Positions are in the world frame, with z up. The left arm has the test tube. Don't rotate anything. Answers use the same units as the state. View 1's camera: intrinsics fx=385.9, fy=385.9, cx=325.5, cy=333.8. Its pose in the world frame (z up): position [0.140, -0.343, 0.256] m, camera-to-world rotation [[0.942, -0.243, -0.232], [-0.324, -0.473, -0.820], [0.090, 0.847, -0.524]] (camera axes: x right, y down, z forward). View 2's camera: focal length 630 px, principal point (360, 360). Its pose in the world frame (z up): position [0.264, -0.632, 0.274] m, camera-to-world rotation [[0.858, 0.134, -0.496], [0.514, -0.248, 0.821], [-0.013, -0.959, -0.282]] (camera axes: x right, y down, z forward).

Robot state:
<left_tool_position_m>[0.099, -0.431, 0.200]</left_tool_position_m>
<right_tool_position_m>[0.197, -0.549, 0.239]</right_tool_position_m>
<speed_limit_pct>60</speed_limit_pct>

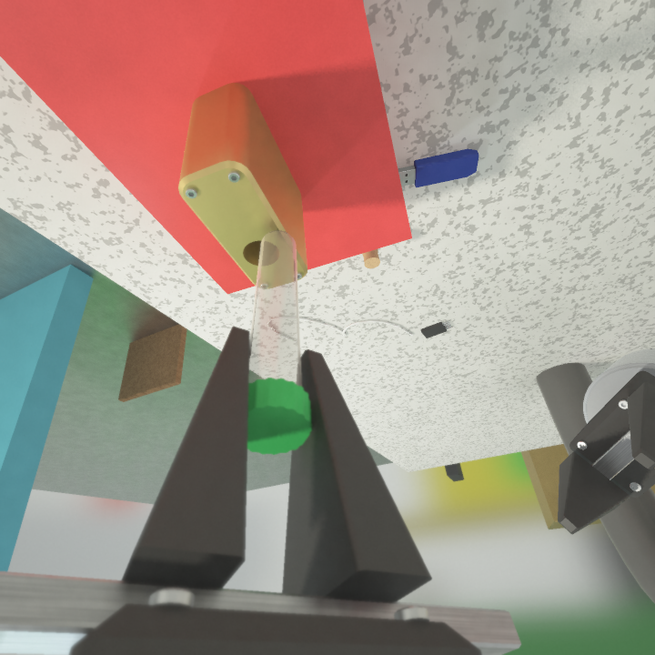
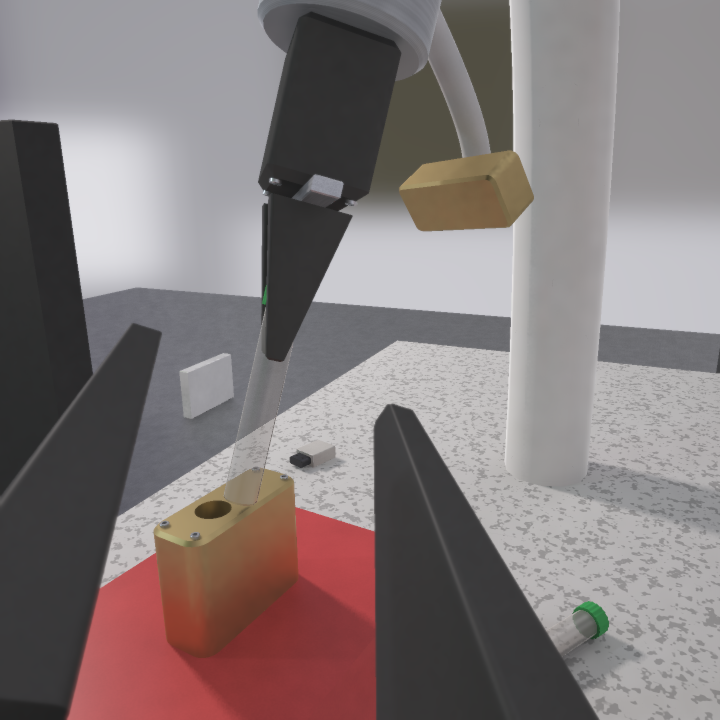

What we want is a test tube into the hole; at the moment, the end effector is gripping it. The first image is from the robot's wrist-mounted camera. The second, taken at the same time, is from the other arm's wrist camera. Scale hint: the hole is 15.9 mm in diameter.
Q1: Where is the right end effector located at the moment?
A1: [0.197, -0.549, 0.239]
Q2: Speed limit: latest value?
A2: 60%
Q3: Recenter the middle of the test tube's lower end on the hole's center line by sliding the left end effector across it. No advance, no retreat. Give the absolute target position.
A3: [0.088, -0.437, 0.200]
